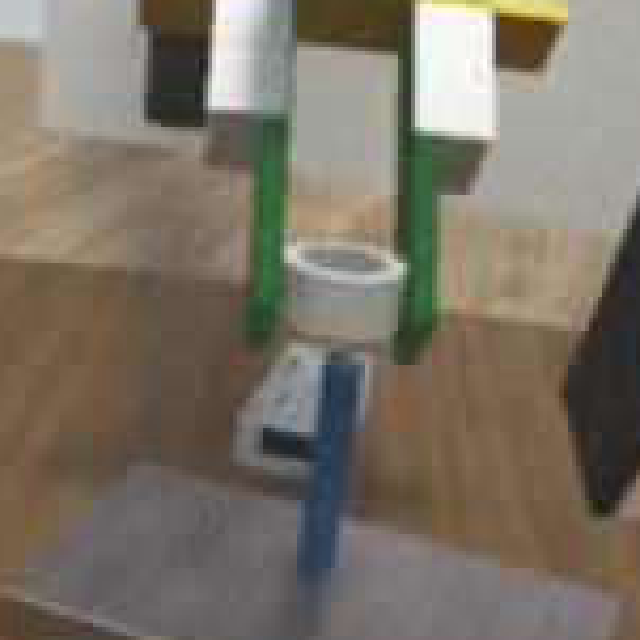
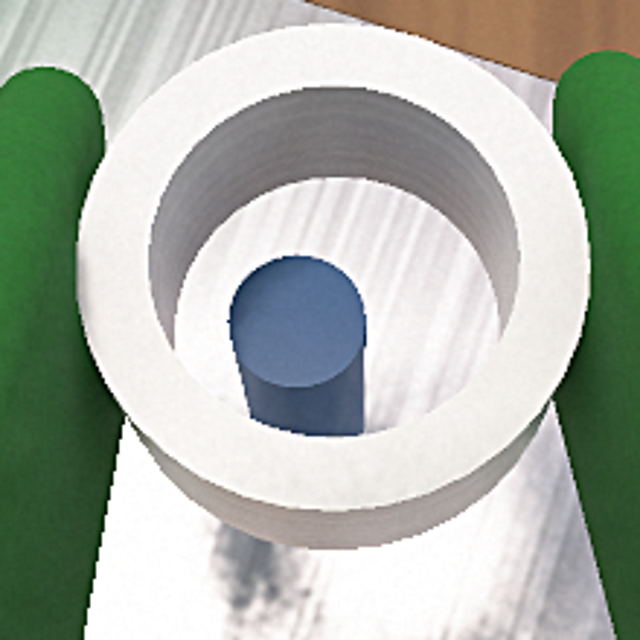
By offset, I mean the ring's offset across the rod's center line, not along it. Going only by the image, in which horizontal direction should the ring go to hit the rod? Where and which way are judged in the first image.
Rightward

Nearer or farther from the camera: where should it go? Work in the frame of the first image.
nearer

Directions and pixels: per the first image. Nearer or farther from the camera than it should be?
farther
